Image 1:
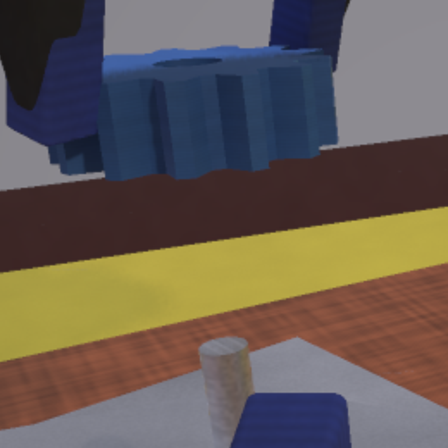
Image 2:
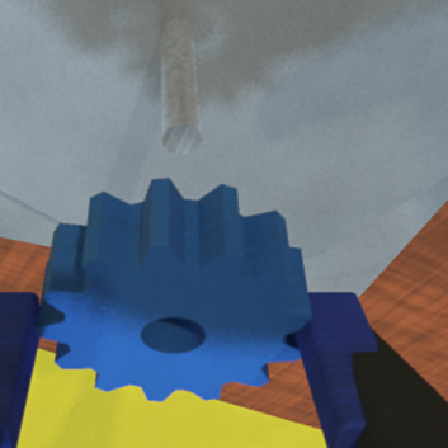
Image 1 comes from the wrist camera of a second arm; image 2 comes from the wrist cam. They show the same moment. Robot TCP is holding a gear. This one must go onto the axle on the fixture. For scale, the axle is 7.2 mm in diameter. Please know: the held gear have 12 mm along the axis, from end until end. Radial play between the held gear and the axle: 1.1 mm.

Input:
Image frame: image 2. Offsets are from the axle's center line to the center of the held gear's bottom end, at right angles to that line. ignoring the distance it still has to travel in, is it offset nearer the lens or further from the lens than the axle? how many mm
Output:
further from the lens, 1 mm

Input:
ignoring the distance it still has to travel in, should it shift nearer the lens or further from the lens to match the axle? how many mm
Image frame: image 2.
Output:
nearer the lens, 1 mm
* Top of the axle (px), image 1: (223, 346)
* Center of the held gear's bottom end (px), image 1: (198, 149)
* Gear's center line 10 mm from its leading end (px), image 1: (189, 79)
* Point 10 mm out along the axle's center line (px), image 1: (213, 283)
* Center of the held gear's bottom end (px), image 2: (173, 269)
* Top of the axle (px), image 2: (182, 139)
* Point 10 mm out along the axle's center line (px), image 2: (183, 177)
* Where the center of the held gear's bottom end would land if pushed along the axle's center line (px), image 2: (169, 146)
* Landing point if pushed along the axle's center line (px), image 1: (226, 339)
